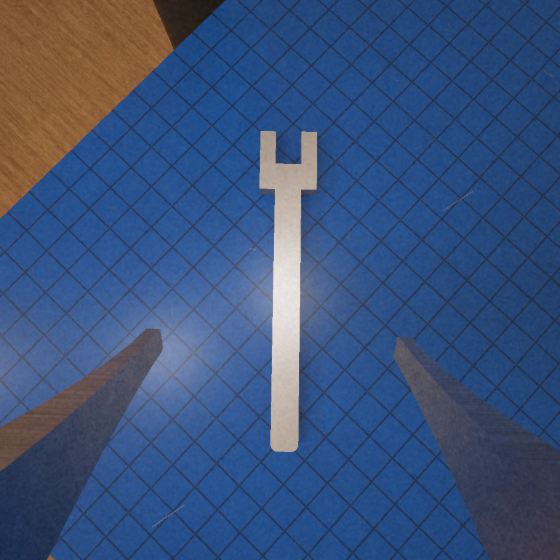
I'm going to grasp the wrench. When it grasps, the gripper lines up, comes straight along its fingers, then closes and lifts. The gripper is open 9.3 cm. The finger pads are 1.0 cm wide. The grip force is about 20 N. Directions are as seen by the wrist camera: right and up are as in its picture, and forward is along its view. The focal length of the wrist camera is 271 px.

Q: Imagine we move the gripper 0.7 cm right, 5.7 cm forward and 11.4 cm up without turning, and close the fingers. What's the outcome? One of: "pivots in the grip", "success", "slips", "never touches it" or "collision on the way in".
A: never touches it
